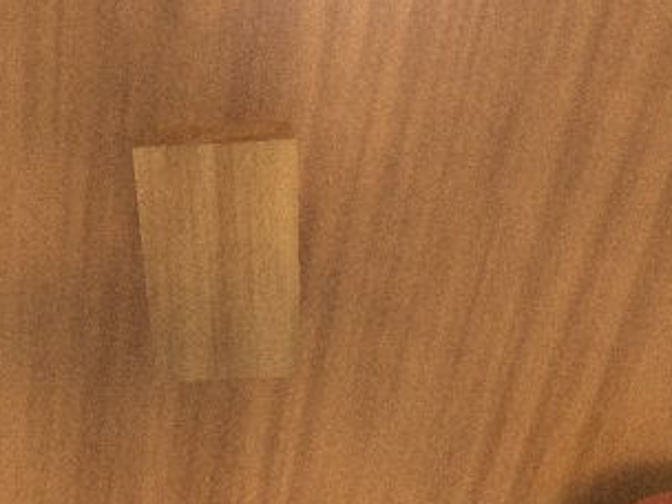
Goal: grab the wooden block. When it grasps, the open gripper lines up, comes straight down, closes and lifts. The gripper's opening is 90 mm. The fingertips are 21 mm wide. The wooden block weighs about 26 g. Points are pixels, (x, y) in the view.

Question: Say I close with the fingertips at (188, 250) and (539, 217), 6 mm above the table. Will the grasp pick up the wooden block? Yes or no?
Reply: No
